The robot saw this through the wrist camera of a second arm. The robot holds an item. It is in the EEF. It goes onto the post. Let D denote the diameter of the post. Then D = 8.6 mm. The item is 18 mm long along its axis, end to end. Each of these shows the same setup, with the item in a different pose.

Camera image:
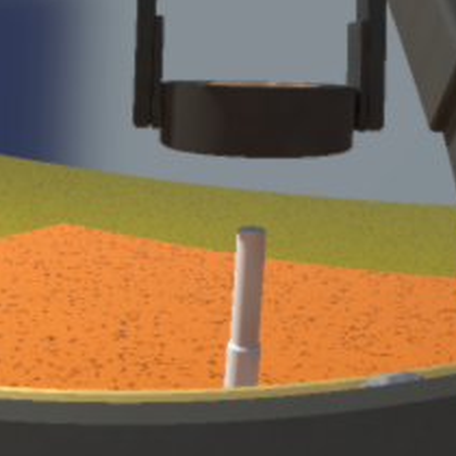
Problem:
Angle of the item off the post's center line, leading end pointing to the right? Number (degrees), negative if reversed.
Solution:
0.0

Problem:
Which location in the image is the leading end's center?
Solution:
(256, 146)

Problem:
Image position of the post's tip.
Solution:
(252, 228)

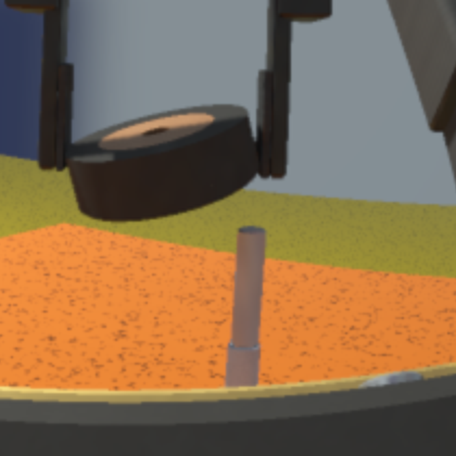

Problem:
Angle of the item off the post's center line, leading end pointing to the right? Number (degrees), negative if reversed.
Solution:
+14.6

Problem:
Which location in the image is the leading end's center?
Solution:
(169, 187)

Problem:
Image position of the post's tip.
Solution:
(252, 228)
